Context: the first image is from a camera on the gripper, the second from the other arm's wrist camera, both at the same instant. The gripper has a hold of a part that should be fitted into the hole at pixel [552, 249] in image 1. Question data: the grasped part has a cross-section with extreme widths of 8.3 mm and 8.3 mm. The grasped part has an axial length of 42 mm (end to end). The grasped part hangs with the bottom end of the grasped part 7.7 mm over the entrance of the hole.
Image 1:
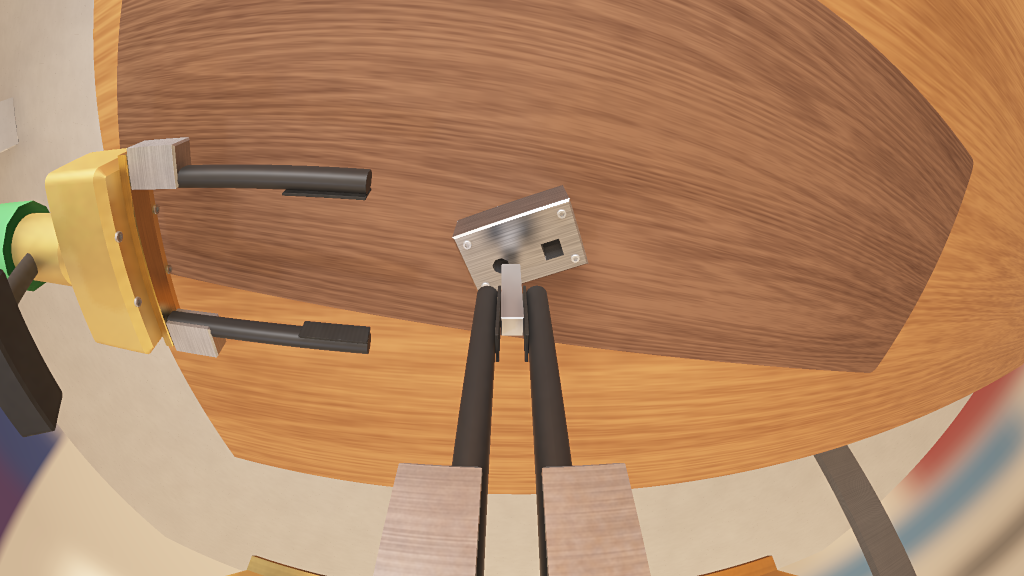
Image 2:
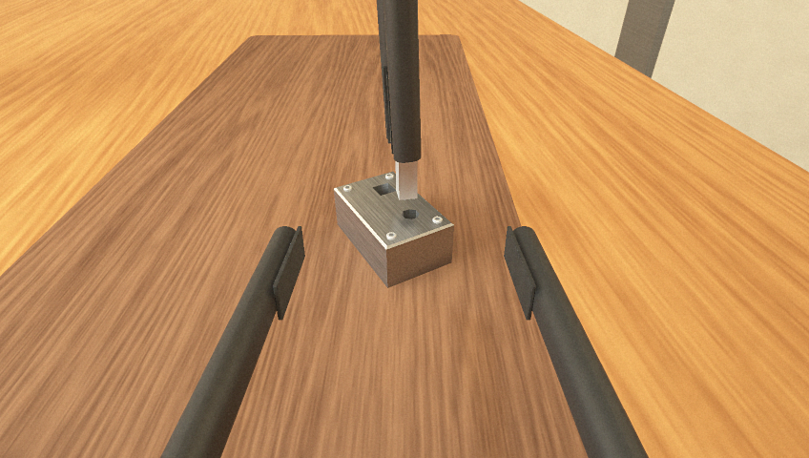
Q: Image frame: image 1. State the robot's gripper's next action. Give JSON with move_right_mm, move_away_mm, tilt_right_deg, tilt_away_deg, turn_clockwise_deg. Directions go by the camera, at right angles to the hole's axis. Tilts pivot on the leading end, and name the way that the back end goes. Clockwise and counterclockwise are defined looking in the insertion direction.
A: {"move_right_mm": 20.3, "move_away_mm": -4.7, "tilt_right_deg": 0, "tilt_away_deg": 0, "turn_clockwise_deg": -19}
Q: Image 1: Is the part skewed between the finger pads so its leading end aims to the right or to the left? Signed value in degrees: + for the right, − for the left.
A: -0.8
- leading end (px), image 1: (510, 271)
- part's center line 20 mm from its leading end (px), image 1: (511, 295)
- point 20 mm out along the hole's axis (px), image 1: (557, 269)
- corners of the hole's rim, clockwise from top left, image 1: (540, 244), (558, 238), (564, 254), (546, 260)
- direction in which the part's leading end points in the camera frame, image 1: [-0.01, -0.51, 0.86]
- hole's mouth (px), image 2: (384, 189)
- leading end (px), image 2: (406, 194)
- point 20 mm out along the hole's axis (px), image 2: (383, 152)
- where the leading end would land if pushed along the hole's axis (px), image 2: (406, 208)
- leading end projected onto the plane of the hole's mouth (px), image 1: (510, 264)
